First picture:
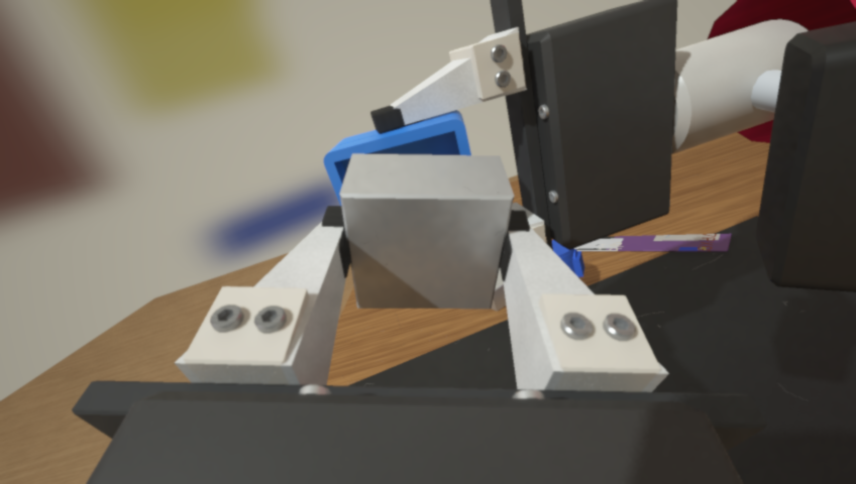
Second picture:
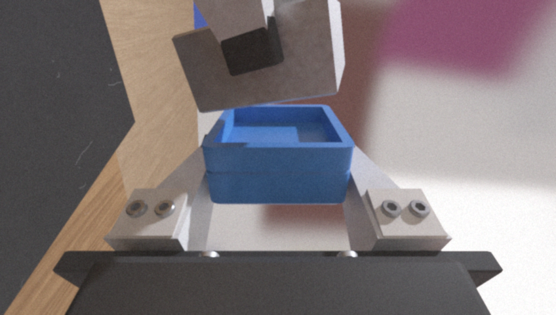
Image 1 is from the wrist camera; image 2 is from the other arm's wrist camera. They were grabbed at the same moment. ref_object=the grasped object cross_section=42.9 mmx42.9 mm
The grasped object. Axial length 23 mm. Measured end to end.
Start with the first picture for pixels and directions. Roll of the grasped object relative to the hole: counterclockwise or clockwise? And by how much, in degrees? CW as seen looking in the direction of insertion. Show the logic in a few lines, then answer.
Across its leading end, its midline runs from (361, 213) to (487, 214)
Matched to the hole, that would run from (366, 227) to (487, 199)
So it's rolled about 16° clockwise
Final answer: clockwise, 16°
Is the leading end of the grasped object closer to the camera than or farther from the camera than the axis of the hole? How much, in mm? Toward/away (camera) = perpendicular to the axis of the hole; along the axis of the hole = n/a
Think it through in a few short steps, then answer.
The first picture: leading end at (425, 213), hole at (410, 204)
The second picture: leading end at (281, 87), hole at (278, 121)
Let g be the gap along the axis, d the offset away from the first picture's camera, and s the offset to the right in the first picture
s ≈ 5.6 mm
In the first picture it looks 2.0 mm out along the axis: 0.38 g + 0.92 d - 0.05 s = 2.0
In the second picture it looks 12.2 mm out along the axis: 0.95 g + 0.13 d - 0.3 s = 12.2
Solving: g = 15.1 mm, d = -3.8 mm
Final answer: closer, 3.8 mm
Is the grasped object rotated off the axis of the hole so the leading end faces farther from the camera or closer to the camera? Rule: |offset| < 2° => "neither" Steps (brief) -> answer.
Leading end at (425, 213)
20 mm back along its center line: (425, 254)
If it were straight, that would be at (422, 242)
The difference has a component of 12.2 px farther from the camera
At about 3.08 px/mm, that's 12.2 / 3.08 = 4.0 mm
Its tail end leans asin(4.0 / 20) = 12° that way, so its leading end points closer to the camera
Final answer: closer
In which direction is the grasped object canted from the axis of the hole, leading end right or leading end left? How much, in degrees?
left, 5°
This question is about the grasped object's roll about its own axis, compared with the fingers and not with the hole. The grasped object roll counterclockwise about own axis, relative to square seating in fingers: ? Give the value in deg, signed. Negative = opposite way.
0
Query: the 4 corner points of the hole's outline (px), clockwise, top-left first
(333, 162), (454, 130), (480, 242), (373, 265)
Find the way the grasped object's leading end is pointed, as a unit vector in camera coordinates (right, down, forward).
[-0.01, -0.64, 0.77]
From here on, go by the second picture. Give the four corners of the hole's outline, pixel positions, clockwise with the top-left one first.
(234, 106), (321, 106), (343, 142), (212, 142)
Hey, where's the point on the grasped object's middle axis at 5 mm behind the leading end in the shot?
(278, 72)
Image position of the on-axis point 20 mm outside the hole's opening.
(278, 70)
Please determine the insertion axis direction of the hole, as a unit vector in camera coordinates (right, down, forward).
[0.00, 0.89, 0.46]
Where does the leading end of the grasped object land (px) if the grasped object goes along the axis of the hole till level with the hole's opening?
(280, 126)
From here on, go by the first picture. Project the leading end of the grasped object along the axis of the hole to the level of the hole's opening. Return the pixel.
(427, 197)
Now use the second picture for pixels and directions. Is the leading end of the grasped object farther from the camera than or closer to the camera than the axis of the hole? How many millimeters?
closer, 6.7 mm
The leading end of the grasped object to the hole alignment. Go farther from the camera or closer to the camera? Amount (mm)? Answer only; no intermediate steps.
farther, 6.7 mm
